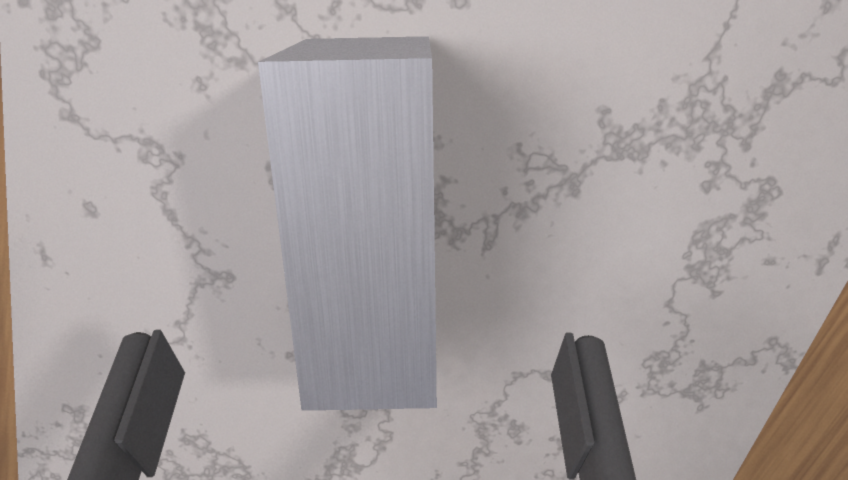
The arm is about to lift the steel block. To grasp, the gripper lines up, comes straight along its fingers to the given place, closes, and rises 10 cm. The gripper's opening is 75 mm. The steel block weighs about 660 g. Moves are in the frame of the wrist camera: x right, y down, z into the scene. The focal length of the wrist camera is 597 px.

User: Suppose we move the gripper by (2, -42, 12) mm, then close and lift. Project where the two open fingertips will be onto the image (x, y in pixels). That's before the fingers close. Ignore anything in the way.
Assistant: (208, 145) and (556, 149)

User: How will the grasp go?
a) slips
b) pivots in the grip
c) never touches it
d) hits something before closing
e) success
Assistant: e
